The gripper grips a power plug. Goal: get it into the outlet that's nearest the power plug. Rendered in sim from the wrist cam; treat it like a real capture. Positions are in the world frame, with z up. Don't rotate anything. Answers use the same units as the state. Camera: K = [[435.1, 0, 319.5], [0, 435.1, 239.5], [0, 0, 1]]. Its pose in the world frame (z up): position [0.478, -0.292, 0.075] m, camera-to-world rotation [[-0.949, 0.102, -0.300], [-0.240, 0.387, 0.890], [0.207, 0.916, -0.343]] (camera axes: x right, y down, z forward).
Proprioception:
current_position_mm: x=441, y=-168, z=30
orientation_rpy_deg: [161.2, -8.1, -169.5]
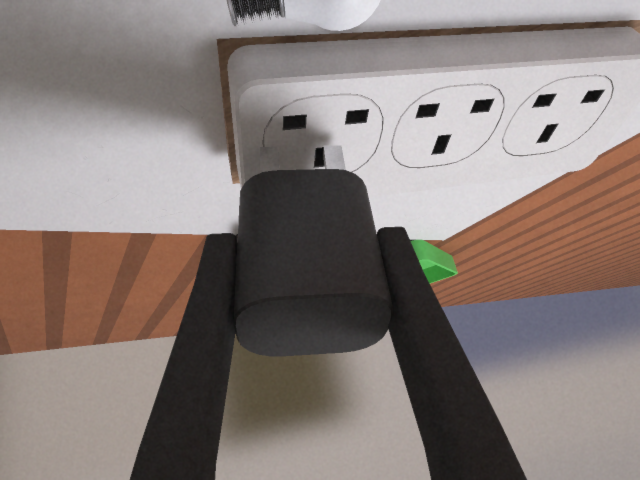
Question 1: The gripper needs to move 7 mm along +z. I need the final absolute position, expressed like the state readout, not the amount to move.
x=441, y=-168, z=37
